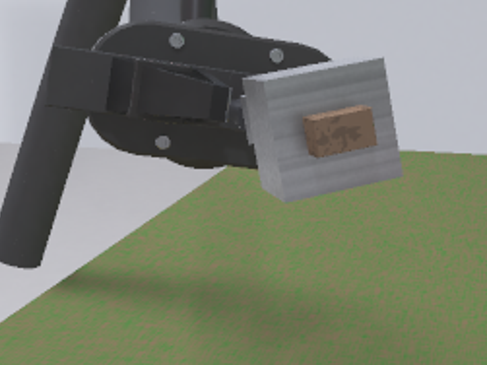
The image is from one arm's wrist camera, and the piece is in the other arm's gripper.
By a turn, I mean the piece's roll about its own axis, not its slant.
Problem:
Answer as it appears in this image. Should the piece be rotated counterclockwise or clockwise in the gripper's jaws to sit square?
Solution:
Clockwise
